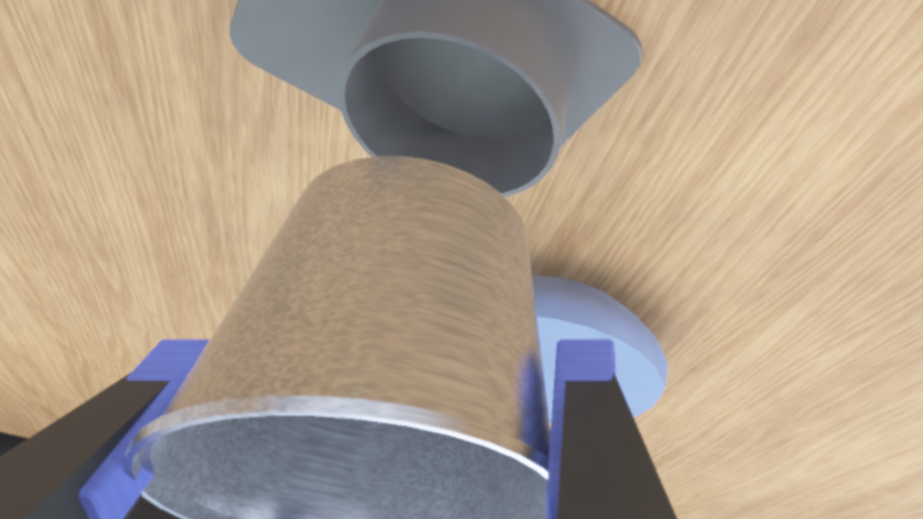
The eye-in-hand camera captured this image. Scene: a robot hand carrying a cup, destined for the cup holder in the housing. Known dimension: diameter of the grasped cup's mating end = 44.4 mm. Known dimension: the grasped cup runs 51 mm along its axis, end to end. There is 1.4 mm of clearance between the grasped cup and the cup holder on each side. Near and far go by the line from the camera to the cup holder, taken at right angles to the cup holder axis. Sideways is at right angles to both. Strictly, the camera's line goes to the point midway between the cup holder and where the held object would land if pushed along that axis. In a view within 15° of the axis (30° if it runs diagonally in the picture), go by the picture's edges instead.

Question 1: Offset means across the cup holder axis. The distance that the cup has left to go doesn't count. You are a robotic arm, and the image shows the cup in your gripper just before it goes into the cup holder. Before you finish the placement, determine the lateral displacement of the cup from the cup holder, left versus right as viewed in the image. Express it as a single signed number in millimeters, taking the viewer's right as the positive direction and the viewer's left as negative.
+0.9 mm
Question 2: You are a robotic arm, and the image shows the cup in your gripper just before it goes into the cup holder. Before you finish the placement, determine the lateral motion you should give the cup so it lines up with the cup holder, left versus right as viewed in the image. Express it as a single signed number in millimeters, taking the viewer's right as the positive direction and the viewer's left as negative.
-0.9 mm
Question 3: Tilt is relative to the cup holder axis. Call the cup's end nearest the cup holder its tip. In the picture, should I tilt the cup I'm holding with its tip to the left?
No
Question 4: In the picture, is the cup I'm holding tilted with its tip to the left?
Yes
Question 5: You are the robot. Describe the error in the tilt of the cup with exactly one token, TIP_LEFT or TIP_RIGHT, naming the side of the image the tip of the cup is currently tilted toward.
TIP_LEFT
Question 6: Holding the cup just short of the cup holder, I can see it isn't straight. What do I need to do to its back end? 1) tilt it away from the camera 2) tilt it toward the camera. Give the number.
1
